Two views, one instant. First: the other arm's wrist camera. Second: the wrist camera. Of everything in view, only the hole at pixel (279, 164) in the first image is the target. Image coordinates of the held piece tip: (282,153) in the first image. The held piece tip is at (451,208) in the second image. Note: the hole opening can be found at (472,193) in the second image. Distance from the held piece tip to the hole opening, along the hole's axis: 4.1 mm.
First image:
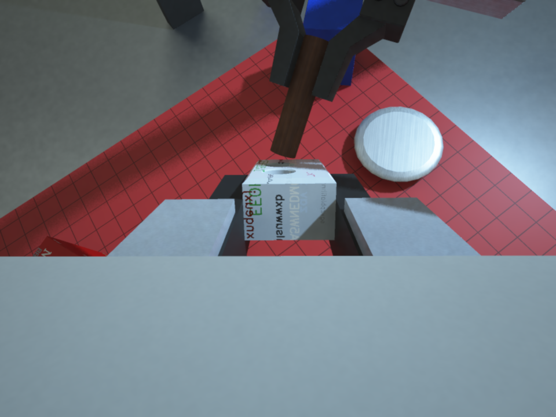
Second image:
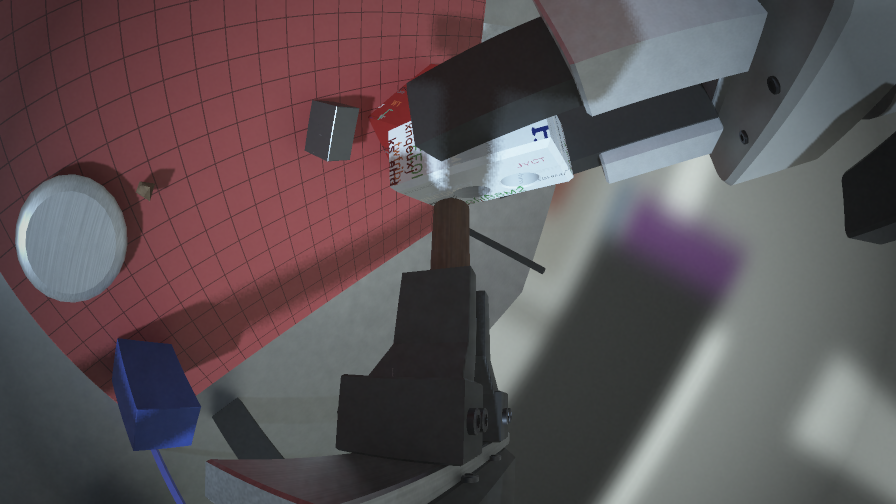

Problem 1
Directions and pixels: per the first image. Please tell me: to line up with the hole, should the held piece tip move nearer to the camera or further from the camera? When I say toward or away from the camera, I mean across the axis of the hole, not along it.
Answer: Nearer

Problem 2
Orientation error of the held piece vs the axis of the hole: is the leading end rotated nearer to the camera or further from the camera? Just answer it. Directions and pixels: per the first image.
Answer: Further

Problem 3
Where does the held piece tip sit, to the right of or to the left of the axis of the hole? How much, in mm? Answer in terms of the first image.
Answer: Right, 1 mm

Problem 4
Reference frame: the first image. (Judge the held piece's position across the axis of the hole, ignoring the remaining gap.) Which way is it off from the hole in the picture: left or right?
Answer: Right

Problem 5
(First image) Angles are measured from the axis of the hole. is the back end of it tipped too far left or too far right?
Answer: right

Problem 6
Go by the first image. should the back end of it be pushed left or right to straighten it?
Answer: left
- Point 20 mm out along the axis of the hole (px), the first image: (279,119)
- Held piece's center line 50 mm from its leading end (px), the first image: (317,43)
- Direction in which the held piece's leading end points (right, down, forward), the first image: [-0.29, 0.90, 0.33]
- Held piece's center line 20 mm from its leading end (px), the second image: (450,259)
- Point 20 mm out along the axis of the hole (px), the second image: (477,249)
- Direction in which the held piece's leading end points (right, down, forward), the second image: [0.03, -0.89, 0.45]
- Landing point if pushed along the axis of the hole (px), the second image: (450,197)
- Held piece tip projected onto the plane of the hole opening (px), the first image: (282,162)
